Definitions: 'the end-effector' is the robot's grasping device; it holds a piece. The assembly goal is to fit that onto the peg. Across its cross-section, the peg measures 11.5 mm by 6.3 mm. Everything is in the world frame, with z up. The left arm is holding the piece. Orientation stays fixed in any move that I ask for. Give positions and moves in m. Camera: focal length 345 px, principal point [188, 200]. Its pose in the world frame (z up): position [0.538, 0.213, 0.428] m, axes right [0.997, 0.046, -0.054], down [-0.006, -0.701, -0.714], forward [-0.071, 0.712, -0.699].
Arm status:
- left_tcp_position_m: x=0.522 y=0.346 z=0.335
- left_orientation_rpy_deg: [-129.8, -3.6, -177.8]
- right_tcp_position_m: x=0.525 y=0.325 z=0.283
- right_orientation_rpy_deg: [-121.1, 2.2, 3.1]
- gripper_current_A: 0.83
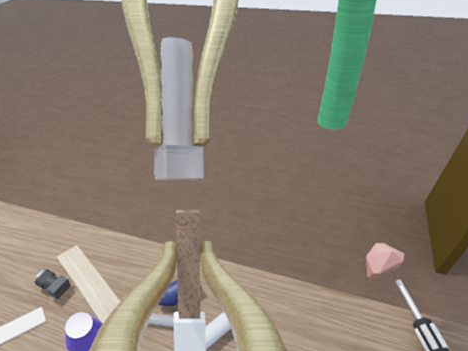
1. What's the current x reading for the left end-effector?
0.522 m
